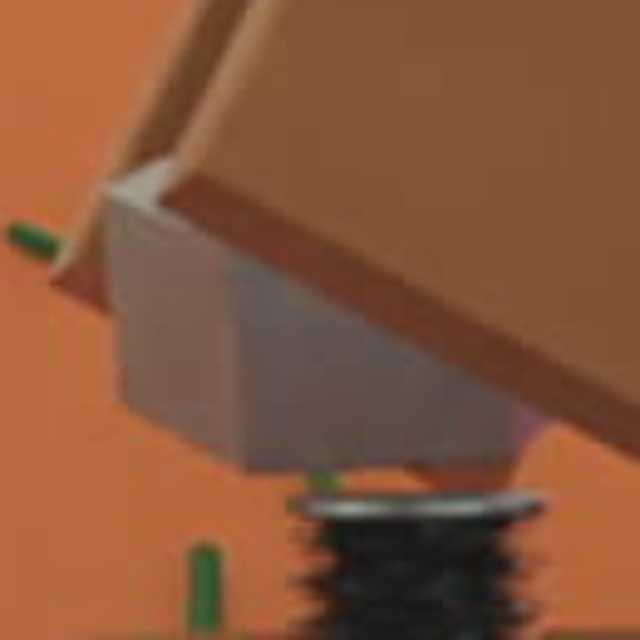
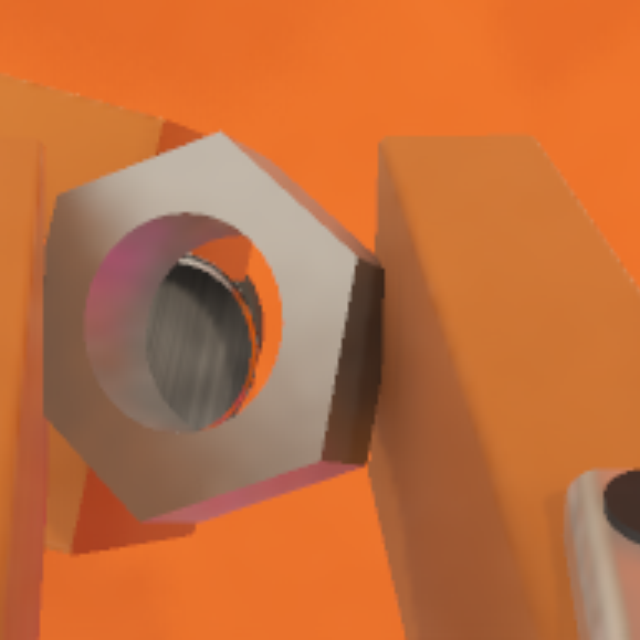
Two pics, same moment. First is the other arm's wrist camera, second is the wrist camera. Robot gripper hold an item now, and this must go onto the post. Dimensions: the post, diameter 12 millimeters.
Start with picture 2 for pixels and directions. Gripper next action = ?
Tilt the item's tail end 19 deg to the right and 7 deg toward the bottom of the picture, pivoting on its leading end. Move the item 4.4 mm to the left and 0.9 mm toward the bottom of the picture. Then guide it straight on.

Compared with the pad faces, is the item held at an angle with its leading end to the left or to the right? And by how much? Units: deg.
22 deg right
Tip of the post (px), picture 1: (415, 492)
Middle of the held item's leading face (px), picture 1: (366, 394)
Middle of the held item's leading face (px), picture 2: (237, 336)
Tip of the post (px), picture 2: (168, 348)
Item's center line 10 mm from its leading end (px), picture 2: (182, 321)
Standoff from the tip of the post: 4.3 mm
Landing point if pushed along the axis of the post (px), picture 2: (236, 333)
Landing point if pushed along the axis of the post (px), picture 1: (368, 490)

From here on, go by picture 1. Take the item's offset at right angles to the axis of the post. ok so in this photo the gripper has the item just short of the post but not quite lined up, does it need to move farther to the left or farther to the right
farther to the right
